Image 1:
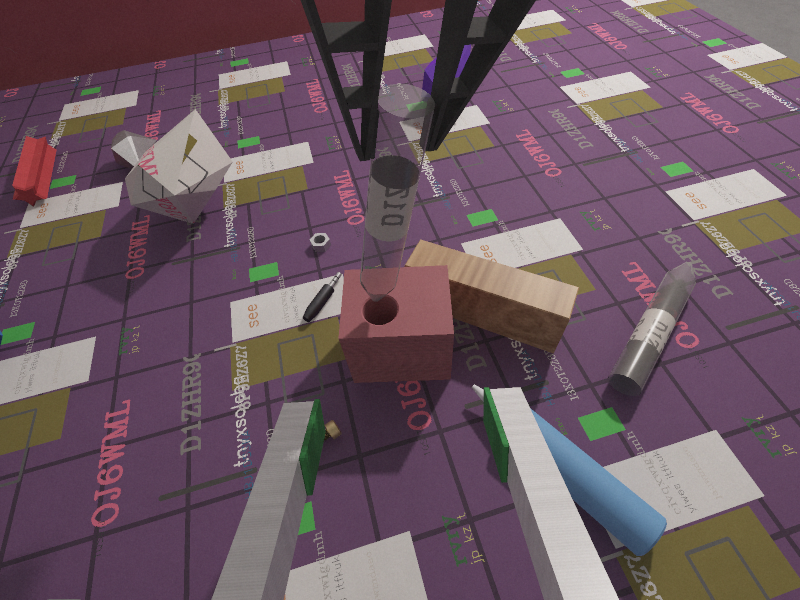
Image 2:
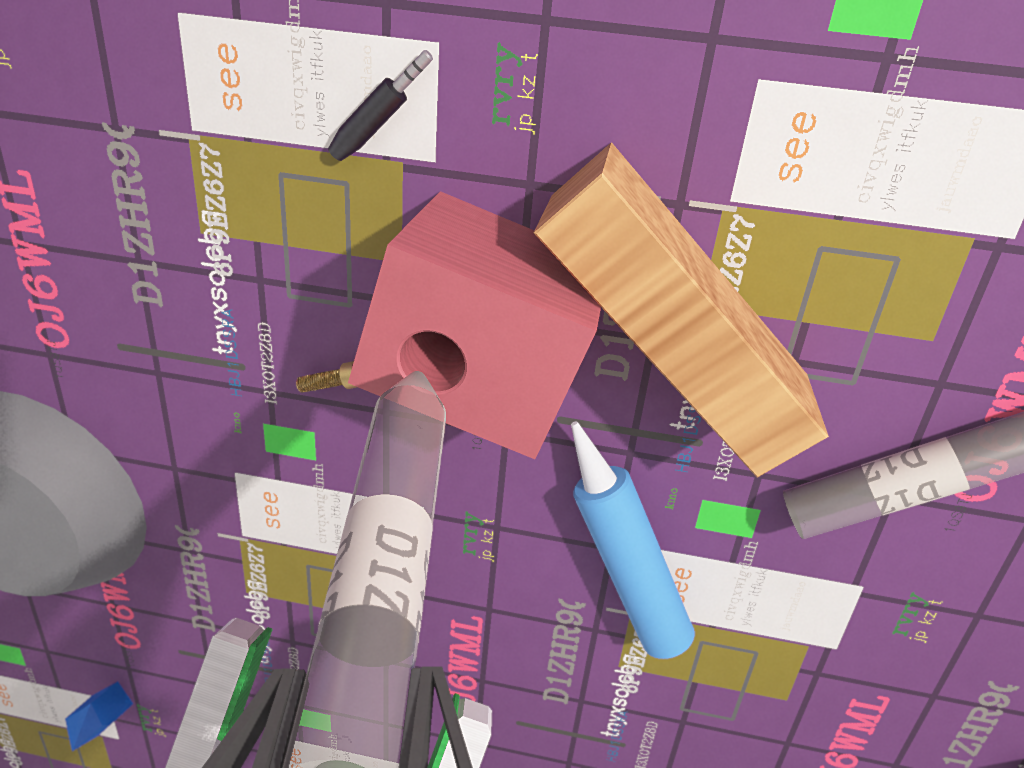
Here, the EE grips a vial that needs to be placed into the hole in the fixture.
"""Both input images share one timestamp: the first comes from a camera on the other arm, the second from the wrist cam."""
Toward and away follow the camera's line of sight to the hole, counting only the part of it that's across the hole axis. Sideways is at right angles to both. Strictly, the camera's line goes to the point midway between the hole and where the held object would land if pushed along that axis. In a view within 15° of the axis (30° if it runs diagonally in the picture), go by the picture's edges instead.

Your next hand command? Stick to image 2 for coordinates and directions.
Swing the vial's rear end 11.4° to the left, pivoting on its tip. Shift the vial 1.2 mm to the right. Then guide it straight in.
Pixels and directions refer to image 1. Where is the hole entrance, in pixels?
[379, 309]
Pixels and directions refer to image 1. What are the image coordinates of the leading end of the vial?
[375, 298]
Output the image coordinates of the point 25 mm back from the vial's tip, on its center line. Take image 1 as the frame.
[380, 267]
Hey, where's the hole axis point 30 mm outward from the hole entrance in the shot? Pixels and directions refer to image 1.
[373, 271]
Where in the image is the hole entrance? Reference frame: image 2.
[431, 363]
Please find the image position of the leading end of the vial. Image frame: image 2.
[417, 377]
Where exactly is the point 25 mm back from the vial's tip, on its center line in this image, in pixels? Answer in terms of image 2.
[405, 439]
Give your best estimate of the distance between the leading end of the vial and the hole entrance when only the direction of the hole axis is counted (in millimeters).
9.6
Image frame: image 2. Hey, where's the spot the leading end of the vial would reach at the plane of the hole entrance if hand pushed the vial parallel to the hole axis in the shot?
[427, 360]
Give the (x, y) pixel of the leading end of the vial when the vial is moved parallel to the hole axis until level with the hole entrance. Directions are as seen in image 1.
[377, 309]
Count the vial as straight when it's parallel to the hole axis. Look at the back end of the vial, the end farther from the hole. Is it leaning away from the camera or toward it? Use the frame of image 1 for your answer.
Toward it
